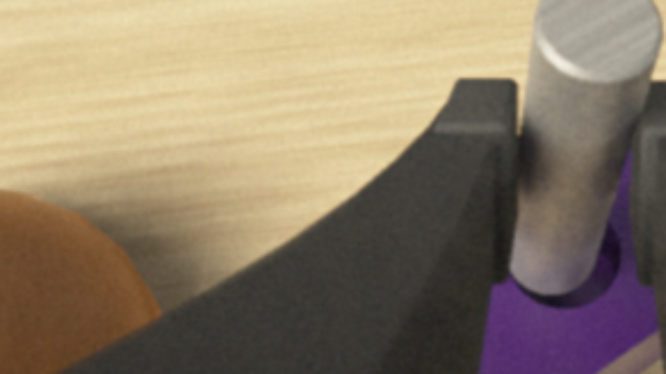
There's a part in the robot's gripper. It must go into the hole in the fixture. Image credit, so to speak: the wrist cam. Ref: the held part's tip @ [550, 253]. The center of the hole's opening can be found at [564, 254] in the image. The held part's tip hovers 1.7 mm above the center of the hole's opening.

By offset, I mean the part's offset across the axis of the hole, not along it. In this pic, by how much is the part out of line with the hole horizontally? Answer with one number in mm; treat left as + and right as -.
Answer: +2 mm
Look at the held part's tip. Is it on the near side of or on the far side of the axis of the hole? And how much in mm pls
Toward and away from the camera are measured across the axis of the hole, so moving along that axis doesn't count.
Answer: near side, 1 mm
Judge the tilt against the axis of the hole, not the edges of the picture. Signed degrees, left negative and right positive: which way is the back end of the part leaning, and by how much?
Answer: +5°
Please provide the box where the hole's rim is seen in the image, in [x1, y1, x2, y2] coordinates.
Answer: [506, 201, 621, 309]
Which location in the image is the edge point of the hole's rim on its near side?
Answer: [565, 309]
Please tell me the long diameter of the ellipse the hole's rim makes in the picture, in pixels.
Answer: 115 px
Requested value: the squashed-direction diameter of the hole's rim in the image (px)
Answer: 107 px
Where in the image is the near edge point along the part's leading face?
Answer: [550, 291]
